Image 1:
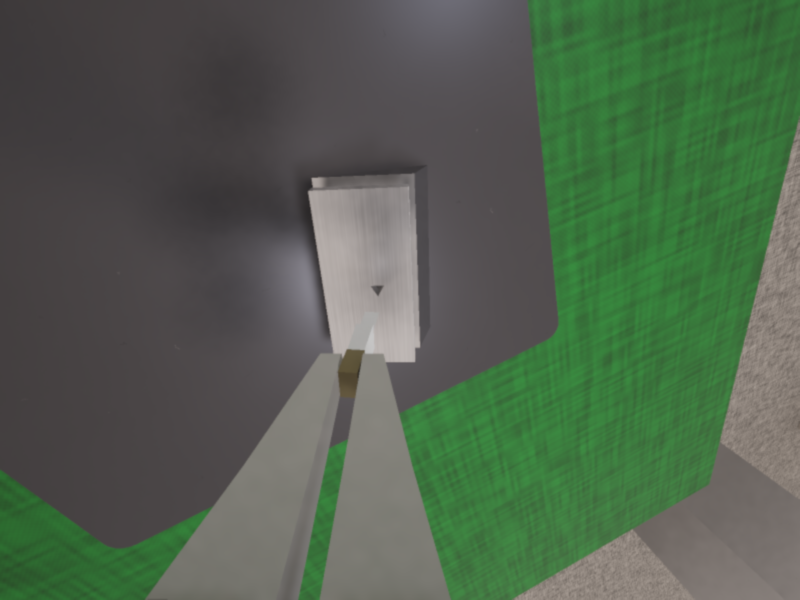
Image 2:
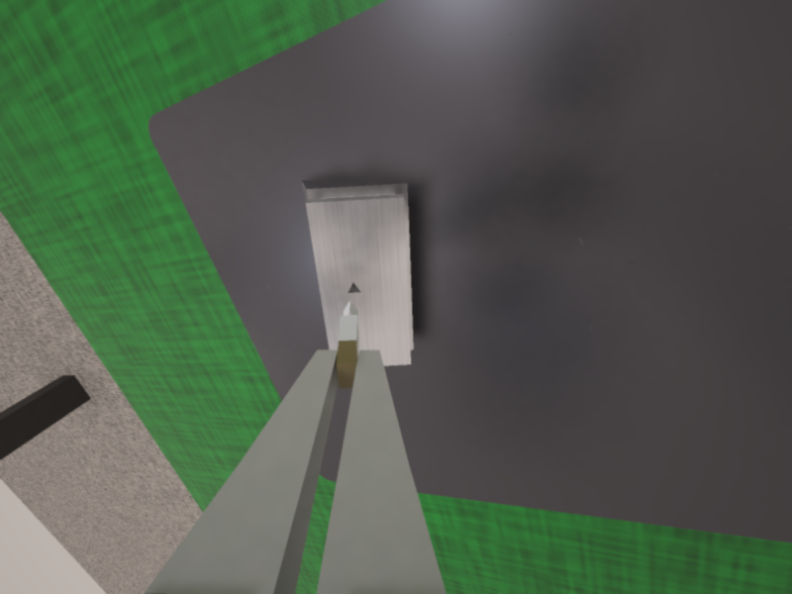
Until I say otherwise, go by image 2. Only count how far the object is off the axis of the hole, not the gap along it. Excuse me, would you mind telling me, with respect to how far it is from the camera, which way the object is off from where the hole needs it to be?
Too near the camera
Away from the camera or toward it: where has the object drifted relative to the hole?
Toward it
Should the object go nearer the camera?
No
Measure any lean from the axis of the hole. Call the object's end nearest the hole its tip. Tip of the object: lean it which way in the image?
Right
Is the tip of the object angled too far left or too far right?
Too far left
